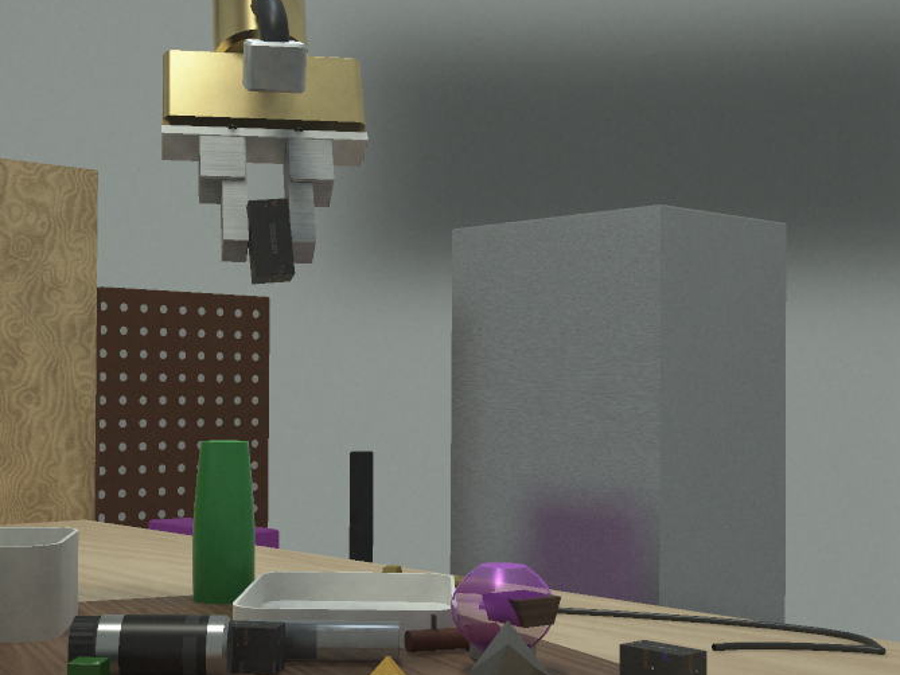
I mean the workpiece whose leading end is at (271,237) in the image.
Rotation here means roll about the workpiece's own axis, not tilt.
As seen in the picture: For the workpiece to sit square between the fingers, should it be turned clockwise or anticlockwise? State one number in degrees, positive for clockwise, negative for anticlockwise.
5

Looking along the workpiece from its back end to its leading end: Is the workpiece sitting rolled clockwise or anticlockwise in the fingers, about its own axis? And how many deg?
Clockwise, 5°

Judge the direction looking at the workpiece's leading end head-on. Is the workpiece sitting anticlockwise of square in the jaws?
Yes
